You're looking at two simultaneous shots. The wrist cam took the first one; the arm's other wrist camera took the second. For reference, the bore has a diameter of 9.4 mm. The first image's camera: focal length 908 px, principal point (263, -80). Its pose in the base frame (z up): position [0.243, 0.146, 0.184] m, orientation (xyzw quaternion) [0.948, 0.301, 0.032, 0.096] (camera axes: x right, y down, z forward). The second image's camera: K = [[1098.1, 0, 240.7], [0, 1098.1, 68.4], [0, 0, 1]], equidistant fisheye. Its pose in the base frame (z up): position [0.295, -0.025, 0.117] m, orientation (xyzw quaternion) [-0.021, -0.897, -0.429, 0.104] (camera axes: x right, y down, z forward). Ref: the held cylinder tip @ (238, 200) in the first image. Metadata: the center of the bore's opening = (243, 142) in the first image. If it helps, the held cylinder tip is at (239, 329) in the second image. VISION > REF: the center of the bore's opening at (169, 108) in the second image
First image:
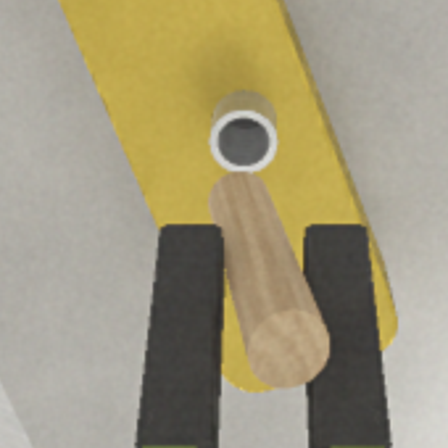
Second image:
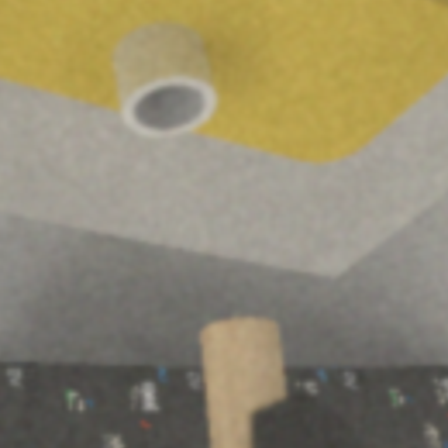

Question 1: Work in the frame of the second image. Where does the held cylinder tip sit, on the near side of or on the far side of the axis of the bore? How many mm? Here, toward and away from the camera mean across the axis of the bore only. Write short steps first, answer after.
The second image: tip at (239, 329), bore at (169, 108)
The first image: tip at (238, 200), bore at (243, 142)
Let g be the gap along the axis, d the offset away from the second image's camera, and s the offset to the right in the second image
s ≈ 2.4 mm
In the second image it looks 26.6 mm out along the axis: 0.8 g + 0.59 d - 0.01 s = 26.6
In the first image it looks 8.1 mm out along the axis: 0.43 g - 0.82 d - 0.38 s = 8.1
Solving: g = 29.8 mm, d = 4.7 mm
=> far side, 4.7 mm
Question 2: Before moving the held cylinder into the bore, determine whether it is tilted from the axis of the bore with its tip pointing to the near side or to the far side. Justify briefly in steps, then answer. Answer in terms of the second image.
If it were straight, the held cylinder would be seen about 66° from end-on
It's seen about 74° from end-on
Its tail end leans 74 - 66 = 8° to the far side, so its tip points to the near side
=> near side
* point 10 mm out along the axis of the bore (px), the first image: (242, 168)
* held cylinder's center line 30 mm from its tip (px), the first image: (277, 315)
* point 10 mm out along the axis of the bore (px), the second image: (183, 173)
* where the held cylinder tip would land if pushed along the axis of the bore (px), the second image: (192, 124)
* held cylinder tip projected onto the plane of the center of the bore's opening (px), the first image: (242, 115)
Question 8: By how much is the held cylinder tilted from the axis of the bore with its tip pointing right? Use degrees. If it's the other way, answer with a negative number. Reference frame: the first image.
-10
